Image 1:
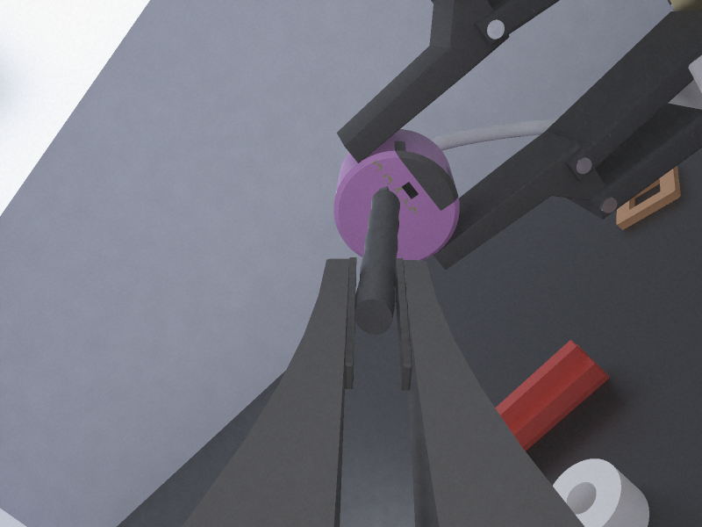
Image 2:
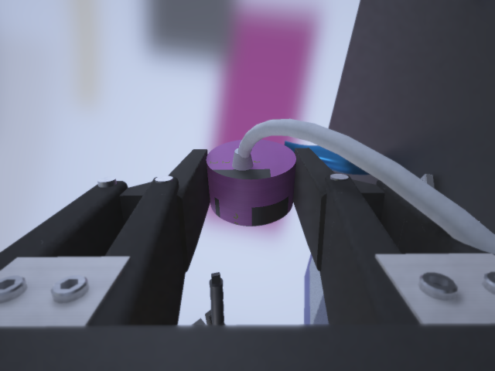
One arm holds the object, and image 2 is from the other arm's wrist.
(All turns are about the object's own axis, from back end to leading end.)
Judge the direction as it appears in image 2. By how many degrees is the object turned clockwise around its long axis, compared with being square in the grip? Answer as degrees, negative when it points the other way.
23
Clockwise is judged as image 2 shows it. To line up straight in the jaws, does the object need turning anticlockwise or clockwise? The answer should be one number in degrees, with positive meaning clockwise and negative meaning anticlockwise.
-23
